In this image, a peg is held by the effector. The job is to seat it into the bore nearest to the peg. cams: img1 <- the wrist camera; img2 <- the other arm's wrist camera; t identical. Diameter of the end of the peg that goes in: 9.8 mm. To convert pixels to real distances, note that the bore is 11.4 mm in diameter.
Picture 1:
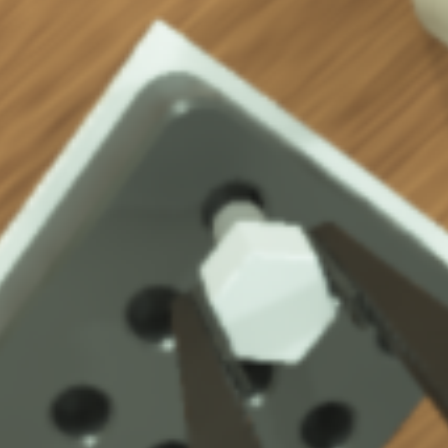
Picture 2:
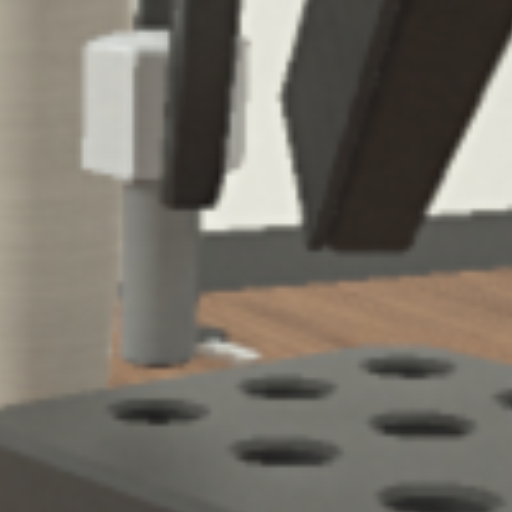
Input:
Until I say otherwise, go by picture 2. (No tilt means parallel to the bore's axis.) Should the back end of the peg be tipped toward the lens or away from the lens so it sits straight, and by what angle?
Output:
Away from the lens, 3.5°

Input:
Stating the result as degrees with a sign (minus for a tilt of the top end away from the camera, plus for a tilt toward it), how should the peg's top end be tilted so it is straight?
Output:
-3.5°

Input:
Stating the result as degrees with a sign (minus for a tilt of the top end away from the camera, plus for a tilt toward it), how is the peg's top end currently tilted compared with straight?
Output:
+3.5°
